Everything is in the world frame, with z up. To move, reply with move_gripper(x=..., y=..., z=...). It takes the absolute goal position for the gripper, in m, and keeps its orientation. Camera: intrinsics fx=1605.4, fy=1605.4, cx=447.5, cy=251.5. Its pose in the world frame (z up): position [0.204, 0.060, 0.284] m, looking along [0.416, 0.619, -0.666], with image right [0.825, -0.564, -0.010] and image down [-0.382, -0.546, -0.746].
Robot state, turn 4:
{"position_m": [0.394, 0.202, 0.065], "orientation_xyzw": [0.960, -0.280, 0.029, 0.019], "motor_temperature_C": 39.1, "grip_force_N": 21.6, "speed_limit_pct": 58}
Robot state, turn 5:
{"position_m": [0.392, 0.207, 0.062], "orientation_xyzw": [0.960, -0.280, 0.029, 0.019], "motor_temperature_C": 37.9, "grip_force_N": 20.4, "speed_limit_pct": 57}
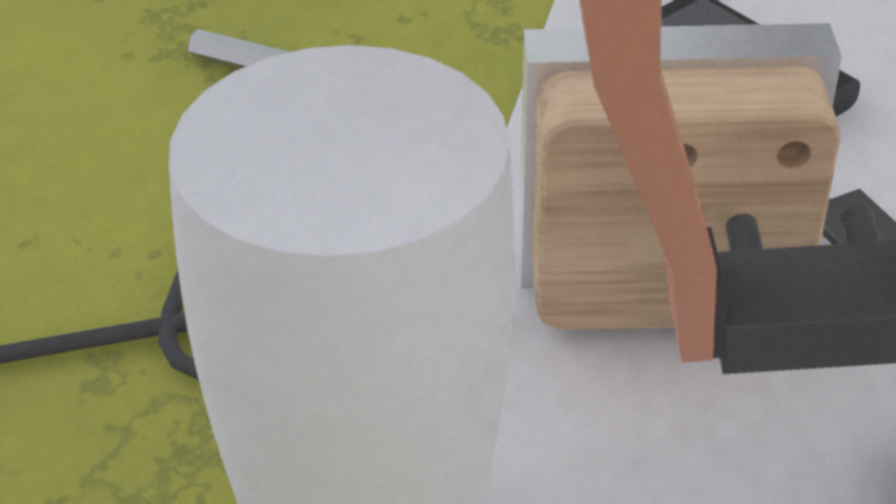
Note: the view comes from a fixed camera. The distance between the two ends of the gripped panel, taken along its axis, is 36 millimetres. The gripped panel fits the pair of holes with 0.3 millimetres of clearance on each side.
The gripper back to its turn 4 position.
move_gripper(x=0.394, y=0.202, z=0.065)

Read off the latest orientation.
[0.960, -0.280, 0.029, 0.019]
